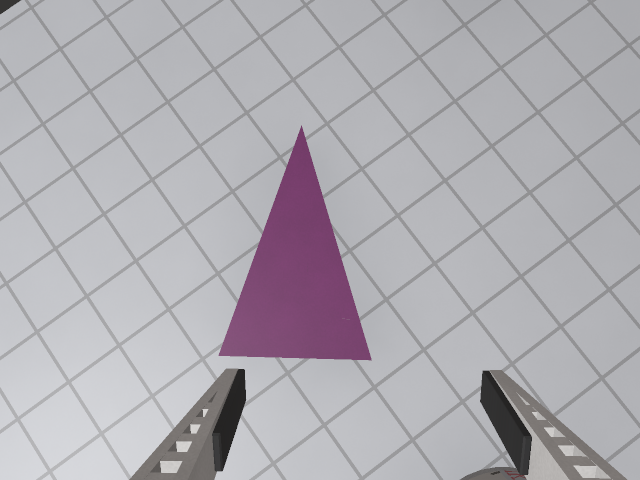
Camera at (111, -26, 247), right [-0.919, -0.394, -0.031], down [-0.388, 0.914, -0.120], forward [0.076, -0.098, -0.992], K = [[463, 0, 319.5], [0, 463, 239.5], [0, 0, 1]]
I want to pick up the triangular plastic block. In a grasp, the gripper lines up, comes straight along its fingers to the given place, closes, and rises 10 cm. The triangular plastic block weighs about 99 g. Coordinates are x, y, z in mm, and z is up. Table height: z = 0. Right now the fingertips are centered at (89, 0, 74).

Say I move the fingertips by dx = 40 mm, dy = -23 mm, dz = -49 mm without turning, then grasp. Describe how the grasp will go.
It's held firmly, and lifts cleanly.

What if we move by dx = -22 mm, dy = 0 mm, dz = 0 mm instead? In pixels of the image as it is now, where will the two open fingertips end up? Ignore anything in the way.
(300, 408) and (538, 410)

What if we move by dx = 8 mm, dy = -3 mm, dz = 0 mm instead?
(228, 367) and (461, 369)

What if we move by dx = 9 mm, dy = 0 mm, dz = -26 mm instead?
(238, 363) and (441, 364)
